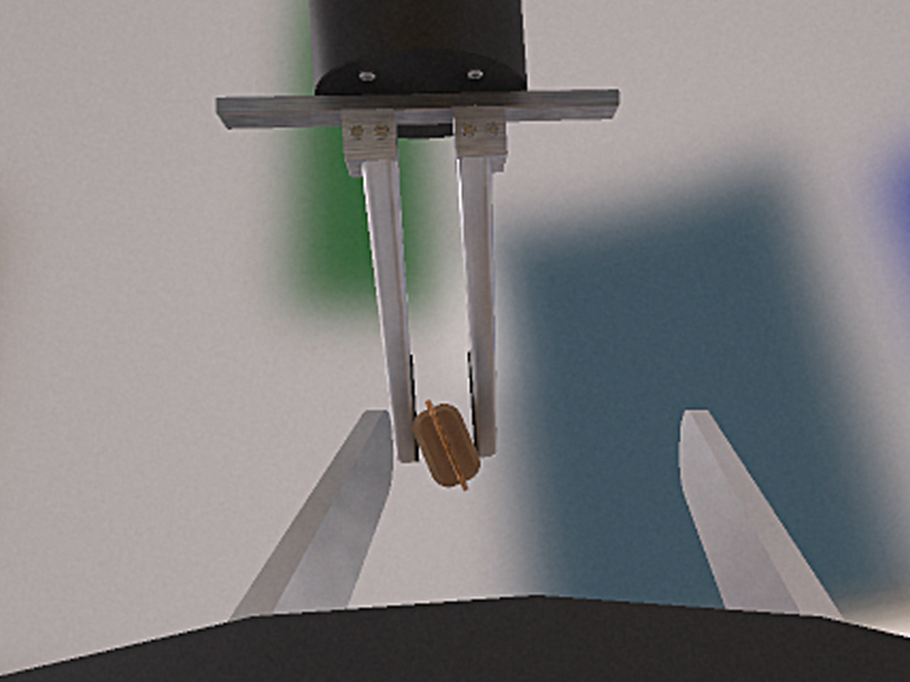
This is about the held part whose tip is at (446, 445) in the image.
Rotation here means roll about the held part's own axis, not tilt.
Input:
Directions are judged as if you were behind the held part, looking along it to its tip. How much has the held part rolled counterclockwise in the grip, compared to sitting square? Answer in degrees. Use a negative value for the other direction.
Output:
-19.4

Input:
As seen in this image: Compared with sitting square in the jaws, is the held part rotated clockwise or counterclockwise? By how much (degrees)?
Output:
counterclockwise, 19.4°

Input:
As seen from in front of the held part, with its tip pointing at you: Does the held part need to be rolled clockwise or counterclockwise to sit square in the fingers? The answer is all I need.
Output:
clockwise

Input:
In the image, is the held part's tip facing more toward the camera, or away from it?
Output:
toward
